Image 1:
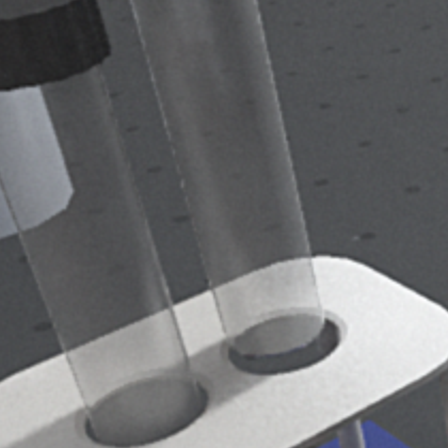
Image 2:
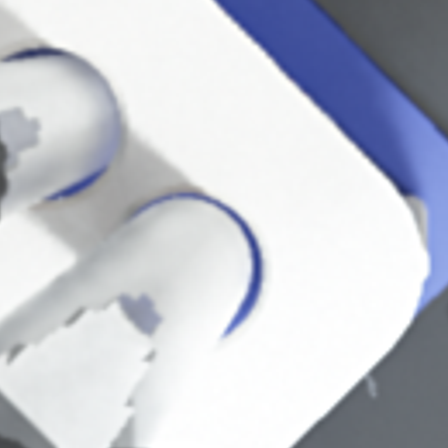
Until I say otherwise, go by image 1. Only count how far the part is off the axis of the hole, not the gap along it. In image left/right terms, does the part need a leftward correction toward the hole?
No
